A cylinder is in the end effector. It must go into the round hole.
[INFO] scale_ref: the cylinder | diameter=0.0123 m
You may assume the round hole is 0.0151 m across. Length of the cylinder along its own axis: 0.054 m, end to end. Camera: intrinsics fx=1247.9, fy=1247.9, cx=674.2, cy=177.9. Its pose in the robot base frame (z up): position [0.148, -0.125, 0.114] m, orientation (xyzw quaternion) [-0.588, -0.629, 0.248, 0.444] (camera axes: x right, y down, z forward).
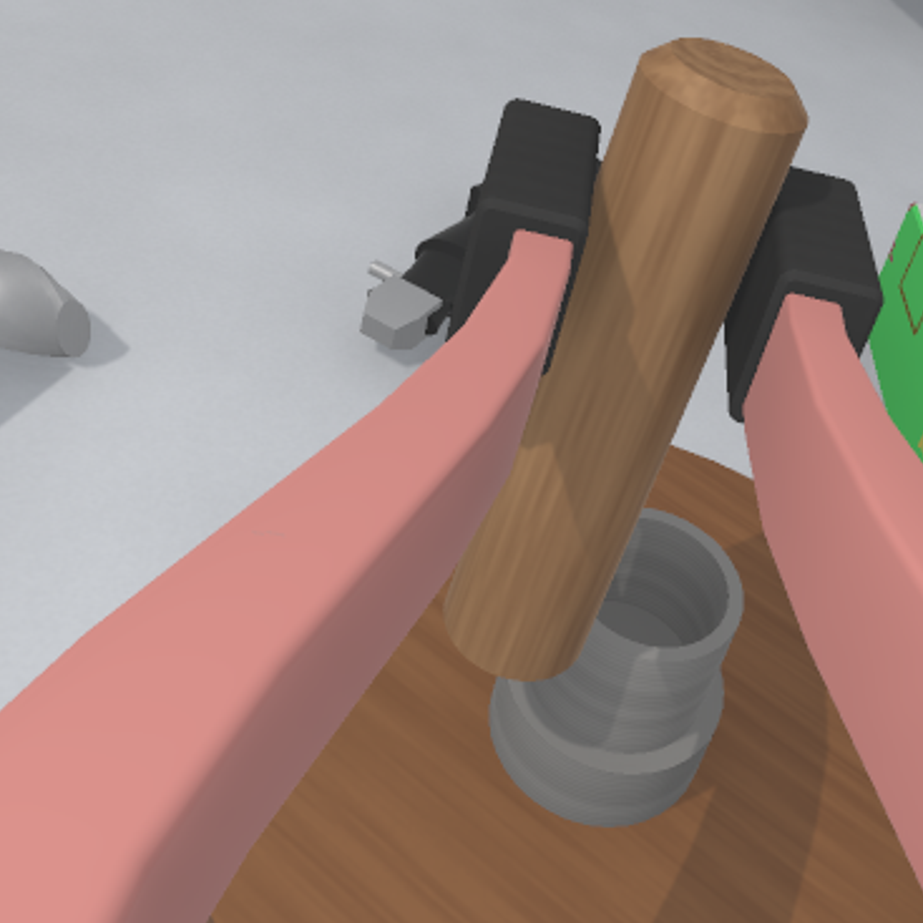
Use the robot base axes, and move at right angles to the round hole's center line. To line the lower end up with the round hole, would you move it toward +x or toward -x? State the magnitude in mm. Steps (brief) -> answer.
Move to the right ≈ 10.2 mm, along [0.29, 0.96, 0.00]
Move further from the camera ≈ 11.9 mm, along [-0.96, 0.29, 0.00]
x: 10.2 × 0.29 + 11.9 × -0.96 = -8.5 mm
Answer: 8.5 mm -x
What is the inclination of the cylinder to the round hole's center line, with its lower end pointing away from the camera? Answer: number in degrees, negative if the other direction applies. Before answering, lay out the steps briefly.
If it were straight, the cylinder would be seen about 40° from end-on
It's seen about 45° from end-on
Its upper end leans 45 - 40 = 5° further from the camera, so its lower end points nearer to the camera
Answer: -5
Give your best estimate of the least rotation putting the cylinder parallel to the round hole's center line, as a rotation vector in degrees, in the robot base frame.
[4, 4, 0]
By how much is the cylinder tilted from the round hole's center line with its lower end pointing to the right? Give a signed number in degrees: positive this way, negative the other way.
-3
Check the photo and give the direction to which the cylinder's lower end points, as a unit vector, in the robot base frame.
[0.07, -0.07, -0.99]
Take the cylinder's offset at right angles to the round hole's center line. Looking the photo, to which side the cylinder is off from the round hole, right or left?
Left
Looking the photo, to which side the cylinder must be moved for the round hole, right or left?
Right
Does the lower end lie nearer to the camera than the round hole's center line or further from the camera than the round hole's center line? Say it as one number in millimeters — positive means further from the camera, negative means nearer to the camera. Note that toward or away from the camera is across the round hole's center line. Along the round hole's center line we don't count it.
-11.9
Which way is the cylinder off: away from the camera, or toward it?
toward
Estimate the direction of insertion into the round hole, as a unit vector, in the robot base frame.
[0.00, 0.00, -1.00]
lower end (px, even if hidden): (509, 635)
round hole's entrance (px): (651, 579)
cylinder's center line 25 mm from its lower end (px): (600, 404)
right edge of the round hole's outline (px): (727, 606)
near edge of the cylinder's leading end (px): (493, 673)
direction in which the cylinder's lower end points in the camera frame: [-0.33, 0.85, 0.40]
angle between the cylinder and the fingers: 94°
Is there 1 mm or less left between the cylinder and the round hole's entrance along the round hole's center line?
yes
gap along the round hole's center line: 0.6 mm
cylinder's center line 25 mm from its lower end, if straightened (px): (577, 415)
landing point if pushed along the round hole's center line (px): (507, 639)
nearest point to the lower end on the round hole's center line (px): (652, 574)
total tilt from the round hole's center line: 6°
